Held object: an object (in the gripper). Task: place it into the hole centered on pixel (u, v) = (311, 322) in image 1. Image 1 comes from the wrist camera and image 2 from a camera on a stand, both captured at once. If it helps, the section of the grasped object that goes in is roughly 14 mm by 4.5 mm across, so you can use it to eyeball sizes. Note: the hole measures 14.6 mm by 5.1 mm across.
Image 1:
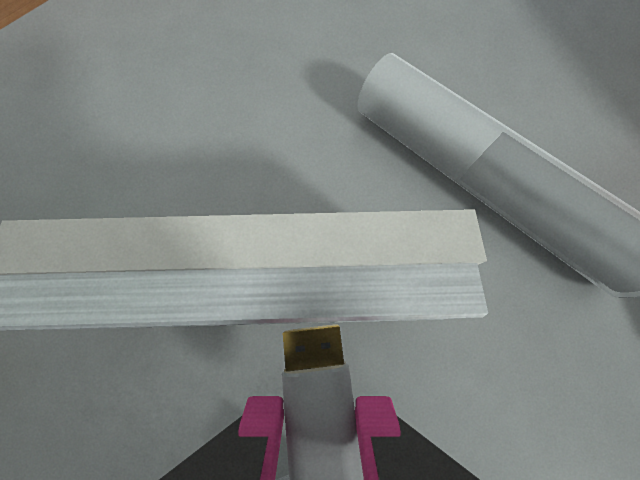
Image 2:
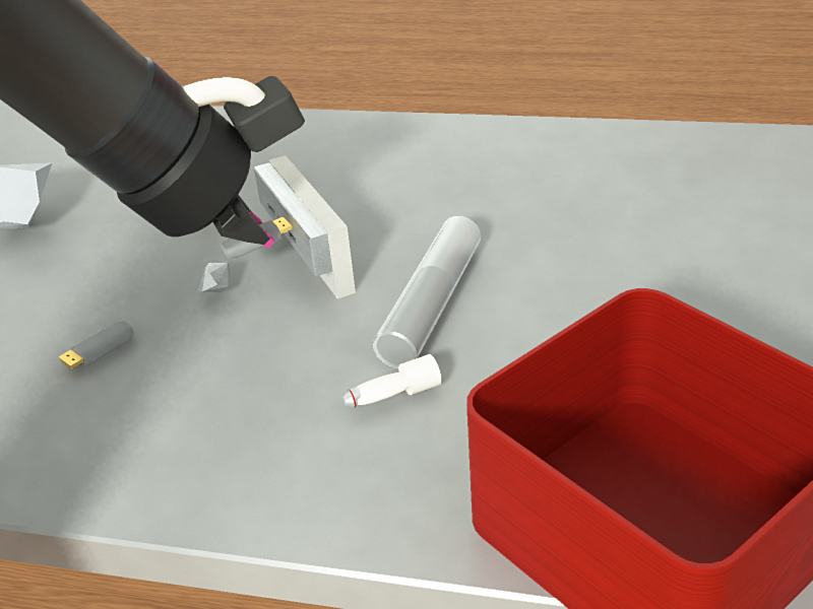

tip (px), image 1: [311, 327]
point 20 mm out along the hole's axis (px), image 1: [312, 400]
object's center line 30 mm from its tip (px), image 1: [325, 466]
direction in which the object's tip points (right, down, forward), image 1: [-0.11, -0.97, 0.23]
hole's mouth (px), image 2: [292, 237]
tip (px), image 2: [288, 223]
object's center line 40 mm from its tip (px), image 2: [233, 247]
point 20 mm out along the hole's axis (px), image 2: [264, 245]
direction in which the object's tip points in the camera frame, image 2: [0.85, -0.42, 0.33]
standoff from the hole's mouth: 1 mm
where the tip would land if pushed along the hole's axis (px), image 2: [289, 223]
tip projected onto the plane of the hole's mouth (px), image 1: [311, 322]
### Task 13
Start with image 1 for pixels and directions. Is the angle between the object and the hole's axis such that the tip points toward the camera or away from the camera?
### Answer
toward
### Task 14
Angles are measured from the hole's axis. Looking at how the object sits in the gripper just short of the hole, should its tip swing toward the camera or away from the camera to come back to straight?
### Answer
Its tip should swing 5° away from the camera.
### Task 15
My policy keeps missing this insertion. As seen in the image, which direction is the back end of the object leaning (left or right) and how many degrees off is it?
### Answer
Right, 5 degrees
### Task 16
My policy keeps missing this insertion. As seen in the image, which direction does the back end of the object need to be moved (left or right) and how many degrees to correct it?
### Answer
Left, 5 degrees
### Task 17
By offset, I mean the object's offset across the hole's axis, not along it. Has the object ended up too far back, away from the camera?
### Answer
No
